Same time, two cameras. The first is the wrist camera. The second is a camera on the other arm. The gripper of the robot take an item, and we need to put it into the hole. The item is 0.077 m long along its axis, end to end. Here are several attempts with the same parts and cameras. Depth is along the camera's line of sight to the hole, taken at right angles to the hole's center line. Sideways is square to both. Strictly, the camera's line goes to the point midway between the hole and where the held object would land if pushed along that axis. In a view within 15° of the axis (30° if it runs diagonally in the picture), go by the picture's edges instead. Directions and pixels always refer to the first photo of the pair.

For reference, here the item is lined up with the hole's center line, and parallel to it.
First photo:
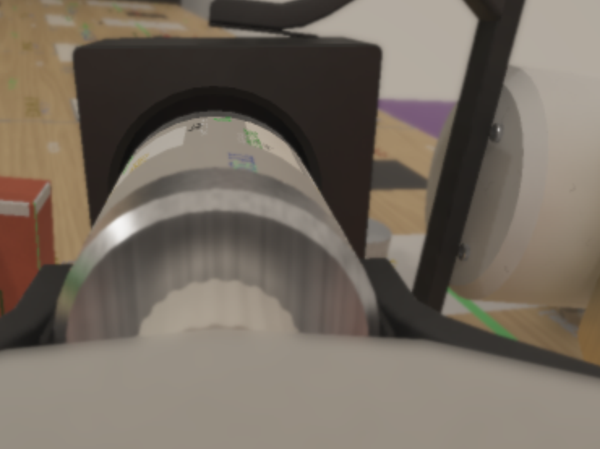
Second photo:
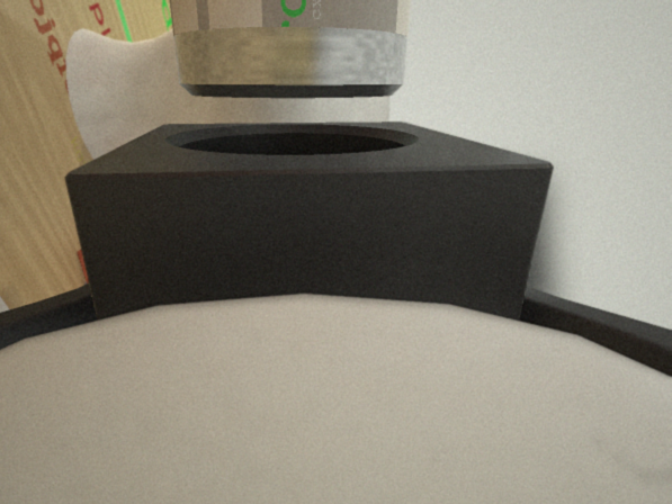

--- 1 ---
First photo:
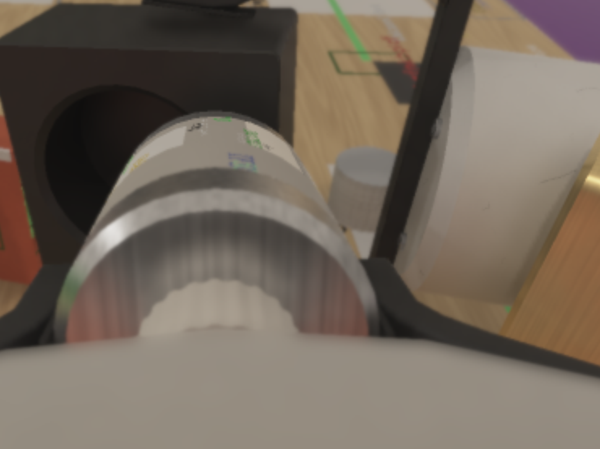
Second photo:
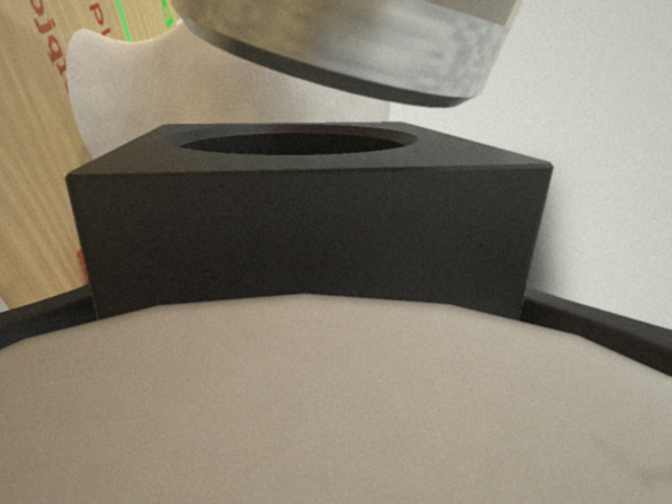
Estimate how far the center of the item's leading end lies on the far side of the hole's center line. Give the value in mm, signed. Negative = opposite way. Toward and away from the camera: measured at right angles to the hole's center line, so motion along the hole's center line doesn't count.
-15
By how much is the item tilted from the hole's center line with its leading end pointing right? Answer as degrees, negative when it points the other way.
-4.5
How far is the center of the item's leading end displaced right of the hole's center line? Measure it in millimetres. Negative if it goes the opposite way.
20
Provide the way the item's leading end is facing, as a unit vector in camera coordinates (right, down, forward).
[-0.04, -0.41, 0.91]
